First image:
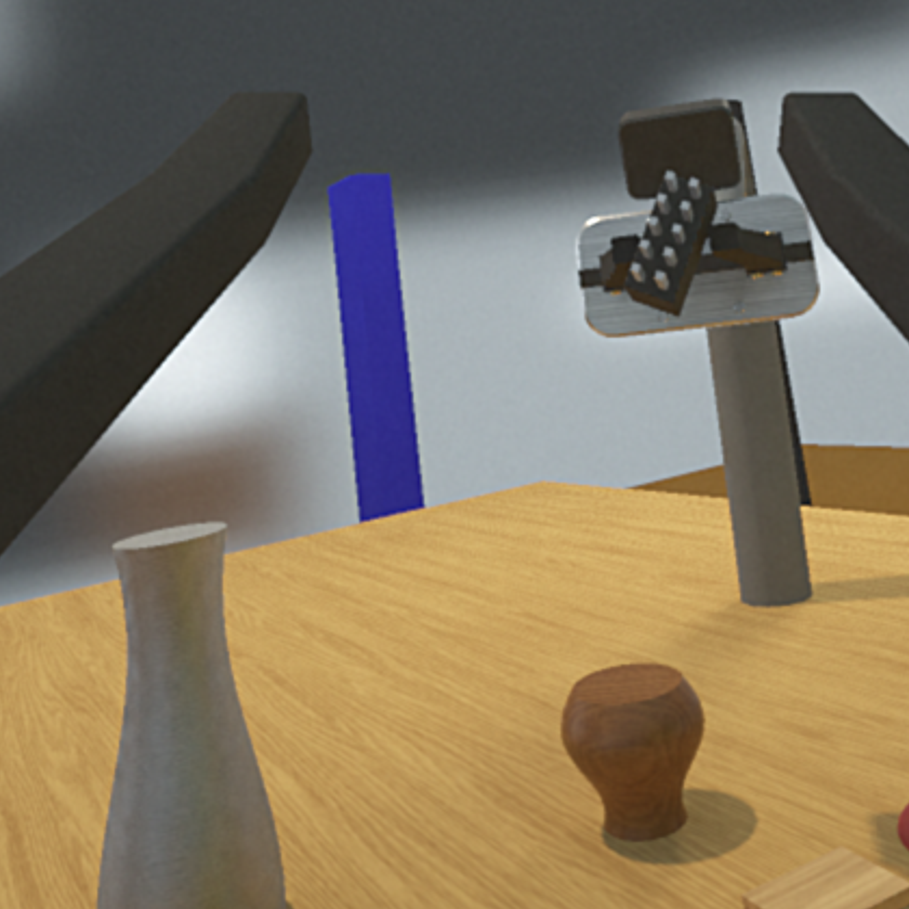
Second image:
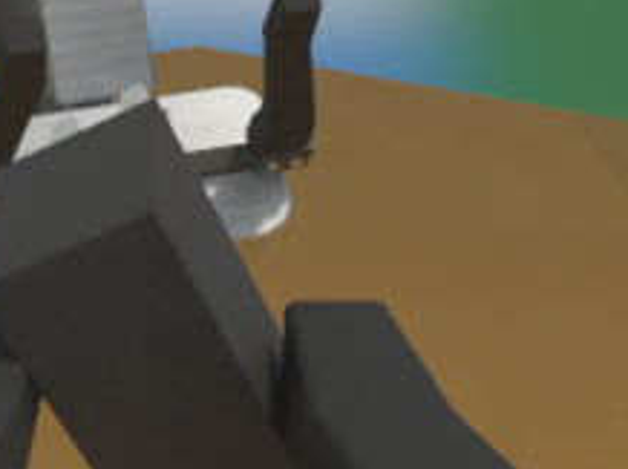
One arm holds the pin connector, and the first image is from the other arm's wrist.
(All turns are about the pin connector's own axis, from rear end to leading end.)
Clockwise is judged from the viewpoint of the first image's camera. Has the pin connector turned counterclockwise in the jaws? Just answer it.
No
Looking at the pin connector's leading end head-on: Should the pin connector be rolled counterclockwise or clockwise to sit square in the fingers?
Counterclockwise
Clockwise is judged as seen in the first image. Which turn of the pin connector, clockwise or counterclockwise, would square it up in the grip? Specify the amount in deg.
Counterclockwise, 26.2°
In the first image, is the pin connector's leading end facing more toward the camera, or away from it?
Toward
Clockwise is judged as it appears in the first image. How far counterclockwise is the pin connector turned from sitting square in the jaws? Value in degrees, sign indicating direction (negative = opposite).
-26.2
